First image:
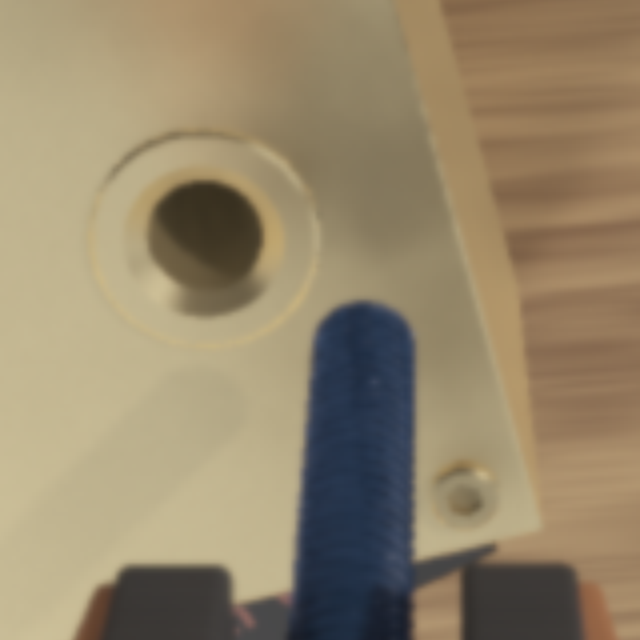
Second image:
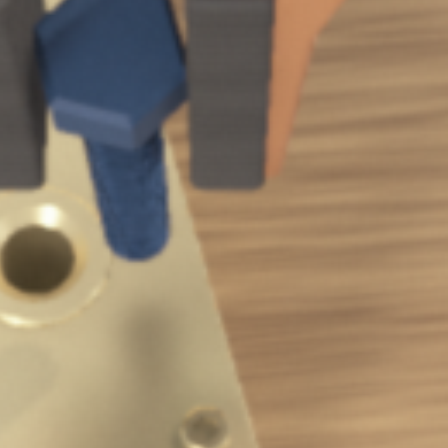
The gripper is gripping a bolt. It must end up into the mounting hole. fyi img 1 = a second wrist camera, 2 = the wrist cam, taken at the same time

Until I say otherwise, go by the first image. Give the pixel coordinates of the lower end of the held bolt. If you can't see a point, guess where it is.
[363, 342]
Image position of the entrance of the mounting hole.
[203, 242]
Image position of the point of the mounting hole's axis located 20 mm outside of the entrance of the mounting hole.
[177, 335]
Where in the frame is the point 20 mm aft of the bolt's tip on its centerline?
[357, 494]
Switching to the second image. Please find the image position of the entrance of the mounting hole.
[35, 253]
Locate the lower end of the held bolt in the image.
[137, 230]
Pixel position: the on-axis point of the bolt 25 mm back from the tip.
[127, 163]
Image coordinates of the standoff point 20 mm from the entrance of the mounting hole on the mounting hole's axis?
[18, 182]
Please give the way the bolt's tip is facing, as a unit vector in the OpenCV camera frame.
[0.00, 0.18, 0.98]
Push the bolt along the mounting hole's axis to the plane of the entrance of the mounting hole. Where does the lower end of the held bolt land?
[142, 277]
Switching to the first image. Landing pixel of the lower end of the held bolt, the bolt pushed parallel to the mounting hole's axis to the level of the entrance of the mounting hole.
[368, 278]
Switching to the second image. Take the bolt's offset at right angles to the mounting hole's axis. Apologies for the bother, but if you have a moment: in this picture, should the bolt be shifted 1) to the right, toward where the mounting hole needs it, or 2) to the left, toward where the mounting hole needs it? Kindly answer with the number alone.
2
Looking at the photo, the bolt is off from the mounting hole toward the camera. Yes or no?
Yes
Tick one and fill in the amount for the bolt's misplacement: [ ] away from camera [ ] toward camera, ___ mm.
Toward camera, 5.4 mm
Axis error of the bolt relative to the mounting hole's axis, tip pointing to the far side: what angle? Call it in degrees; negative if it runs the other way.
+8
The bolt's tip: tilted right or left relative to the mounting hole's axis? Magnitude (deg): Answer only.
1° right
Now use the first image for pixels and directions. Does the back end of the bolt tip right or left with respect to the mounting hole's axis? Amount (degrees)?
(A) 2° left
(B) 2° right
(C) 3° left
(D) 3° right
B
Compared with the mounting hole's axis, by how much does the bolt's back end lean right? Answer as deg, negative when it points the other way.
+2
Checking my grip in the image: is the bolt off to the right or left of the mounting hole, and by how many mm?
Right, 13.5 mm
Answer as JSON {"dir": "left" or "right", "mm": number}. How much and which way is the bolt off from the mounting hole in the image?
{"dir": "right", "mm": 13.5}
